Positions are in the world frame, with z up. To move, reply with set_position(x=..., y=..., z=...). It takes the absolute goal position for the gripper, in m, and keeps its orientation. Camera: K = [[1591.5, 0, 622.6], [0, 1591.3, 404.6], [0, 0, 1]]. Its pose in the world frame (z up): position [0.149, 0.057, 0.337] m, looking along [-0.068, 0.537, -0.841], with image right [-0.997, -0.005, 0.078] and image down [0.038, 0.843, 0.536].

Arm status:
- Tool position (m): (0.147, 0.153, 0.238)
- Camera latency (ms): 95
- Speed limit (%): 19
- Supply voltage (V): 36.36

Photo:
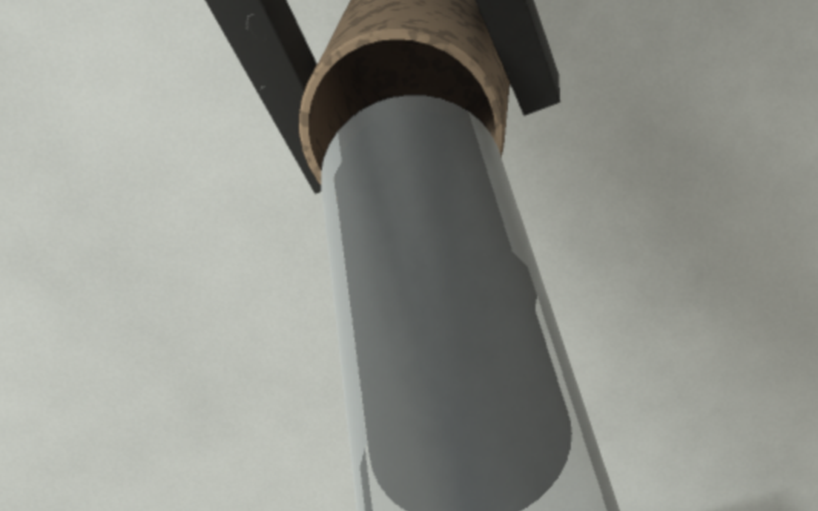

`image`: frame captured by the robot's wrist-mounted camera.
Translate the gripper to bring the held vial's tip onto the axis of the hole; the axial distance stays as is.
set_position(x=0.149, y=0.150, z=0.238)
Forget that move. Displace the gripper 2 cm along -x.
set_position(x=0.127, y=0.153, z=0.238)
